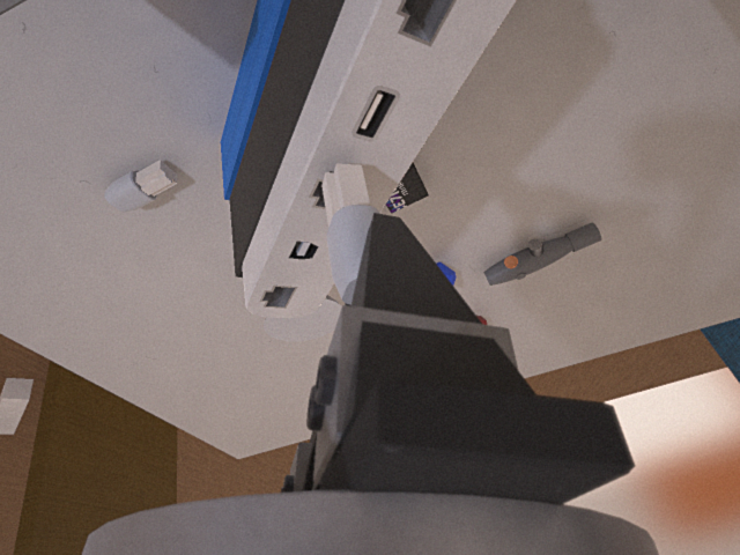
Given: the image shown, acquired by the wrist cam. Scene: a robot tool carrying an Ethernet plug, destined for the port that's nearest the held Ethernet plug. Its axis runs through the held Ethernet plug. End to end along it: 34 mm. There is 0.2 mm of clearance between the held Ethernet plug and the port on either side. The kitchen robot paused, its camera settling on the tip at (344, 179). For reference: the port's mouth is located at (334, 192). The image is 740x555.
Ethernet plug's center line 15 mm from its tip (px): (352, 225)
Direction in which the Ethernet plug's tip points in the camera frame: [-0.17, -0.86, 0.48]
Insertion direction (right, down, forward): [-0.23, -0.80, 0.56]
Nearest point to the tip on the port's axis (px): (336, 200)
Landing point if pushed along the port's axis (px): (341, 171)
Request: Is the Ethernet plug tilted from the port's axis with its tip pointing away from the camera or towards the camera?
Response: Towards
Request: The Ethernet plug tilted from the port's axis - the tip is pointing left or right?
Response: Right
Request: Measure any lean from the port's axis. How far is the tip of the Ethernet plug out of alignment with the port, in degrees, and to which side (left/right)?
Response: 4 degrees, right
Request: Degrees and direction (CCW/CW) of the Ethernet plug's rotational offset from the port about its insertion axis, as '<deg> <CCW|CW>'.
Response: 12 CCW
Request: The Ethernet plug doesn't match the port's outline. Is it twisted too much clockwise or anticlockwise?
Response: anticlockwise
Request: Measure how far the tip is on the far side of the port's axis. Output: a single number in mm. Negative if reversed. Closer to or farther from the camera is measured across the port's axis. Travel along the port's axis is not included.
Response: -6.6
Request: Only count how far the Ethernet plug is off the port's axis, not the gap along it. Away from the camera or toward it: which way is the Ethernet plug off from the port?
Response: toward
